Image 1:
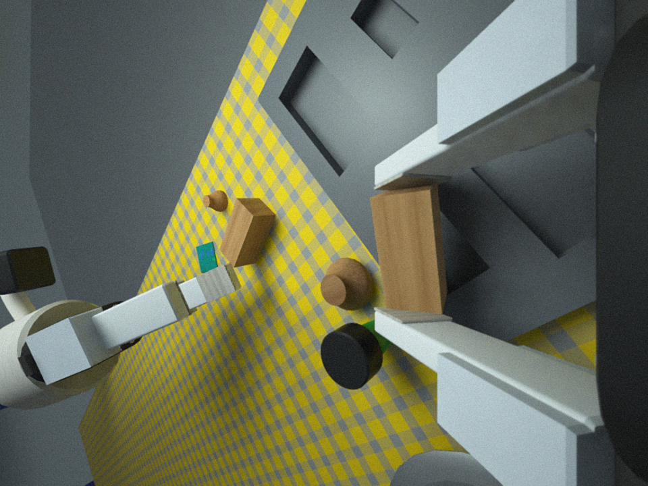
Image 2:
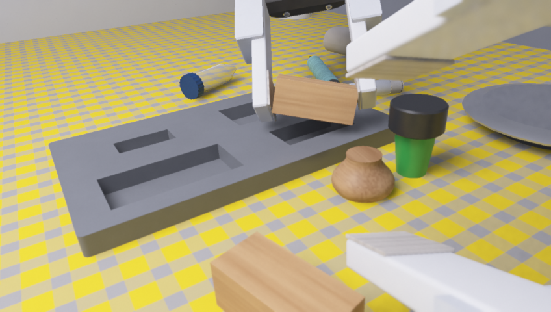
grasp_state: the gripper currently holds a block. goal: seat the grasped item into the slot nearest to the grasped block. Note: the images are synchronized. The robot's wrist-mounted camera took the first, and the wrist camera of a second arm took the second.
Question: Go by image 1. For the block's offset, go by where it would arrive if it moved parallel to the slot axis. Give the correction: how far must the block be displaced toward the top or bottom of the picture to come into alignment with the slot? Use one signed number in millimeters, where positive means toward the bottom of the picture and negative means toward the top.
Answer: +0.9 mm

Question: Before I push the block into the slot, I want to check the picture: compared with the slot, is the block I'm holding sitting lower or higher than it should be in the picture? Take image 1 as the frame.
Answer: higher

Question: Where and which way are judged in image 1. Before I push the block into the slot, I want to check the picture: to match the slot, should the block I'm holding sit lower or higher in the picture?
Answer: lower

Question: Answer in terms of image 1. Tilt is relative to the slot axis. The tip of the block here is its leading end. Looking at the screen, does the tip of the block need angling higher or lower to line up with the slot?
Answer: Lower

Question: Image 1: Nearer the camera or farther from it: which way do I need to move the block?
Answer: Nearer the camera.

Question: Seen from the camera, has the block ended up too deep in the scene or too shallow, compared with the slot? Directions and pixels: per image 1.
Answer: Too deep

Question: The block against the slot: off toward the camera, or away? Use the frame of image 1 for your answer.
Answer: away

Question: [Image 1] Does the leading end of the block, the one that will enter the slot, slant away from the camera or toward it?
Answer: away

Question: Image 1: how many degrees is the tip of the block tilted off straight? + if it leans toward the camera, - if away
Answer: -8°

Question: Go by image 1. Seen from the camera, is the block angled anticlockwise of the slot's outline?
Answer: No

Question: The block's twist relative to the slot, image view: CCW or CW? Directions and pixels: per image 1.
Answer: CW
